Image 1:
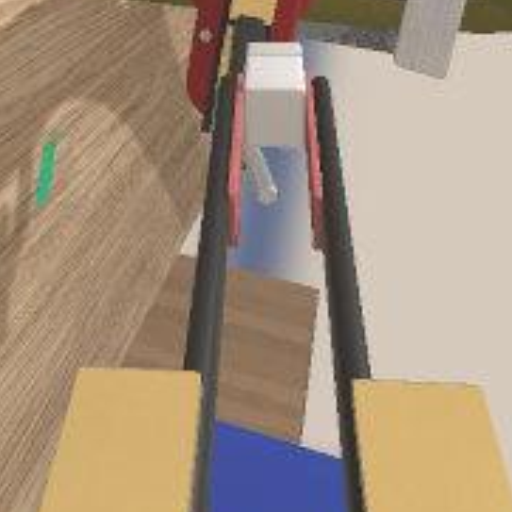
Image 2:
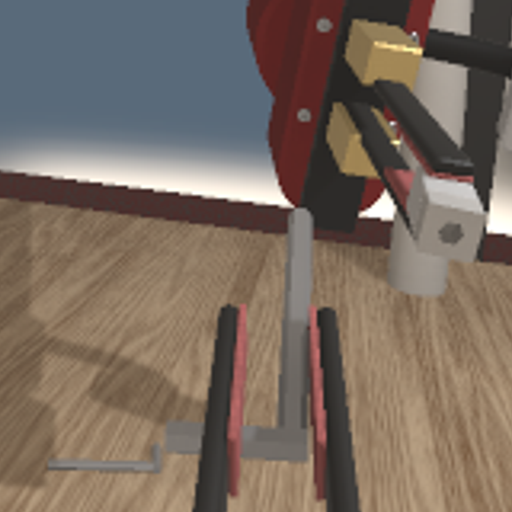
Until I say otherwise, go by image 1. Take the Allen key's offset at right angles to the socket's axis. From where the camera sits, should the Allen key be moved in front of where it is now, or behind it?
in front
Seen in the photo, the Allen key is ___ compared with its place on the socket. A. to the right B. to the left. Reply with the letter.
B
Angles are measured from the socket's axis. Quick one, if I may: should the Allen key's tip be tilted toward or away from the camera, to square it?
Toward
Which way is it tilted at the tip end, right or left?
right
